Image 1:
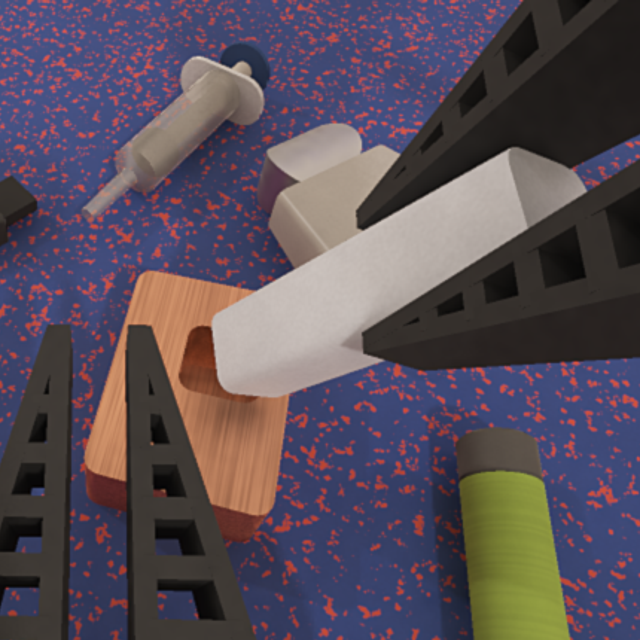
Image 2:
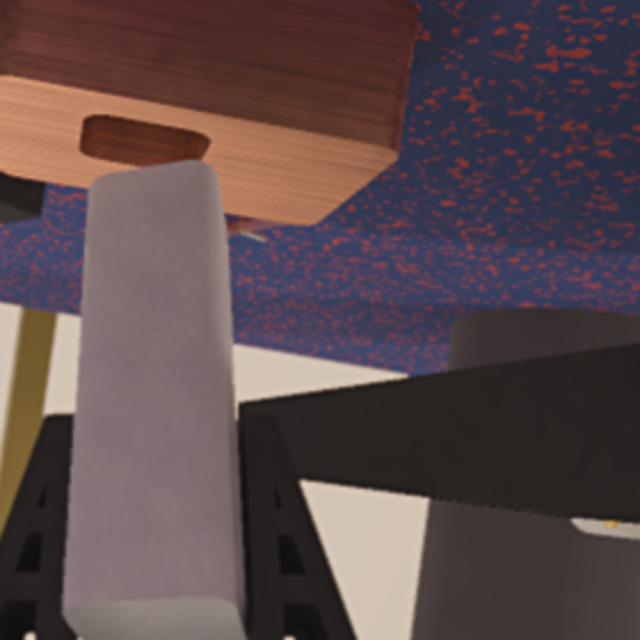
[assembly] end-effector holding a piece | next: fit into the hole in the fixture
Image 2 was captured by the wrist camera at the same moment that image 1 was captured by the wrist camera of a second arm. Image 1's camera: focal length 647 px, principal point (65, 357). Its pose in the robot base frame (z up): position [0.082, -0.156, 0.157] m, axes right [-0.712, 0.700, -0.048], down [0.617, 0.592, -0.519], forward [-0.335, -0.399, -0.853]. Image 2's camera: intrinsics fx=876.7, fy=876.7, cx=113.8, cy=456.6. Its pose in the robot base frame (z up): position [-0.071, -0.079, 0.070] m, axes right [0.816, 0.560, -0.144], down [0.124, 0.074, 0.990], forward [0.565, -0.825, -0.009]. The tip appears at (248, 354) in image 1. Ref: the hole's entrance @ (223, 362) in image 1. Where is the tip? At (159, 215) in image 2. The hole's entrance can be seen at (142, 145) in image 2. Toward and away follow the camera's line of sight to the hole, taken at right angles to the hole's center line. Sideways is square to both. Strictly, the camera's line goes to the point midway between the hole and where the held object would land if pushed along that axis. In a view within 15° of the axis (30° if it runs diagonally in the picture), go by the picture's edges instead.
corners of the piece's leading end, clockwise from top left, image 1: (210, 310), (275, 320), (286, 398), (219, 392)
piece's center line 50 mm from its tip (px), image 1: (462, 259)
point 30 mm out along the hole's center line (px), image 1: (246, 287)
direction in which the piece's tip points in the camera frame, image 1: [-0.43, 0.30, 0.85]
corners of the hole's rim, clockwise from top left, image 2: (84, 109), (216, 134), (191, 176), (76, 155)
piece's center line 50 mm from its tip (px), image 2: (158, 515)
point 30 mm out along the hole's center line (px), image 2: (114, 338)
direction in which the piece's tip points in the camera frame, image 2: [0.03, -0.86, 0.51]
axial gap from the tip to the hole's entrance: 11.5 mm
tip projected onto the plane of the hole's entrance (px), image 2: (170, 139)
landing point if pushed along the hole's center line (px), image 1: (239, 380)
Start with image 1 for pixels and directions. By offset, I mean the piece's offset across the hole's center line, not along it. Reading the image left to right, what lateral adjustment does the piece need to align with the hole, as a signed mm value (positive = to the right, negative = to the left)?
-4.9 mm
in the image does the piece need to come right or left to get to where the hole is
left
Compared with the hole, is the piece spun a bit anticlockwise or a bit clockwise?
anticlockwise
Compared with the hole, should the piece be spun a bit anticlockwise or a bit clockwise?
clockwise
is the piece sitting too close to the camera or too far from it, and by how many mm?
too close to the camera, 3.2 mm
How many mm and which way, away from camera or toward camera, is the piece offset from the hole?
3.2 mm toward the camera.
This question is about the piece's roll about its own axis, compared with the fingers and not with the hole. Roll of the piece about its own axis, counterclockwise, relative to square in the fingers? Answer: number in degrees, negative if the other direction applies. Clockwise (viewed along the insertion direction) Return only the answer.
+11
